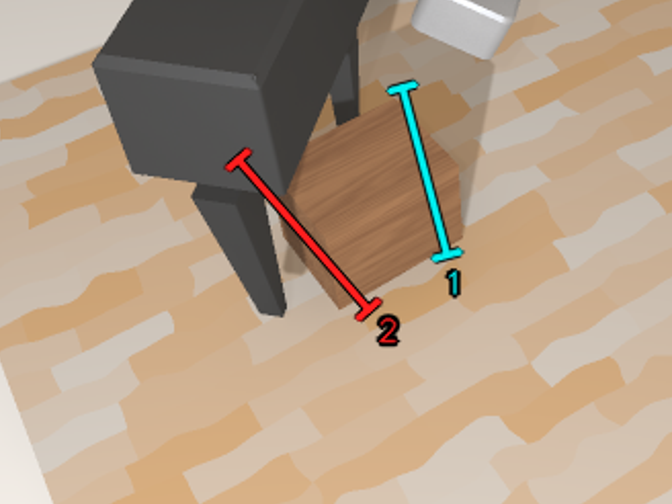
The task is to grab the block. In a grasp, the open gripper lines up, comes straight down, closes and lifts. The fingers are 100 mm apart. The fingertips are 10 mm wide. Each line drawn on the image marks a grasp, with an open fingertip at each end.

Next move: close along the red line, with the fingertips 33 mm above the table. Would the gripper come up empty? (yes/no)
no
